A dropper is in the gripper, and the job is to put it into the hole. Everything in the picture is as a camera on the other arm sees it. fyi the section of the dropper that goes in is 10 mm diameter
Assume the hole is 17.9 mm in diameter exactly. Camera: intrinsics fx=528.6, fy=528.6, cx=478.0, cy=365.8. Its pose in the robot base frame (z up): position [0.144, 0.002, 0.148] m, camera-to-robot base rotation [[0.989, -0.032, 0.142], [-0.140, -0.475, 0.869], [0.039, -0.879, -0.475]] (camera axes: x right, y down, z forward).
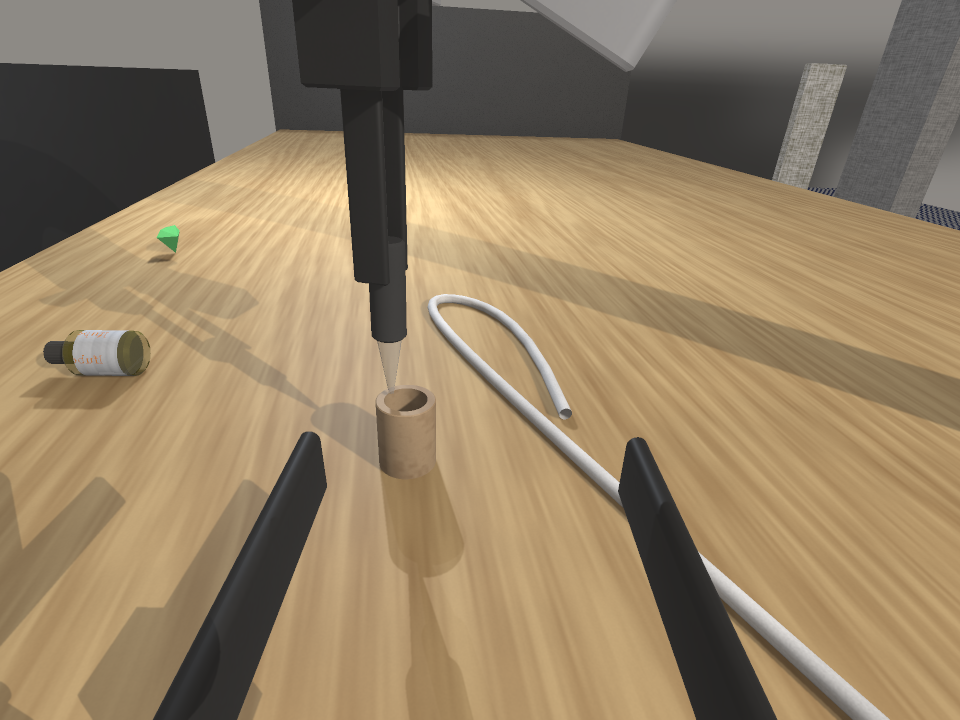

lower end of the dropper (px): [391, 392]
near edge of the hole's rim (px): [406, 411]
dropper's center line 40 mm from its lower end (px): [388, 300]
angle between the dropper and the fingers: 1 deg
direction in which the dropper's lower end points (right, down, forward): [-0.04, 0.89, 0.45]
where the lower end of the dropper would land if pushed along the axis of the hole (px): [391, 396]
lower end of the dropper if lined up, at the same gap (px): [405, 395]

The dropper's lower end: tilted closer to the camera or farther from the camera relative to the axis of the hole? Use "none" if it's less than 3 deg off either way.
none

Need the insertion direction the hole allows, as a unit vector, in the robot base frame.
[0.00, 0.00, -1.00]

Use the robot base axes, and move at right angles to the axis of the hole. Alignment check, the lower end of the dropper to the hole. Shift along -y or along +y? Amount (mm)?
-y, 2.8 mm

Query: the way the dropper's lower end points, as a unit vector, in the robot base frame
[-0.01, -0.02, -1.00]

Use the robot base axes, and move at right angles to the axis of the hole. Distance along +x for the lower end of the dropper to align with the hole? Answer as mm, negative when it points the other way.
5.8

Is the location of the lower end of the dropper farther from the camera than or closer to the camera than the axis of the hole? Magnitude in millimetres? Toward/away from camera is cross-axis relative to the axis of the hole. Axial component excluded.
farther, 2.9 mm

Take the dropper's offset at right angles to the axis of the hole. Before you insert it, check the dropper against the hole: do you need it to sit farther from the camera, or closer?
Closer
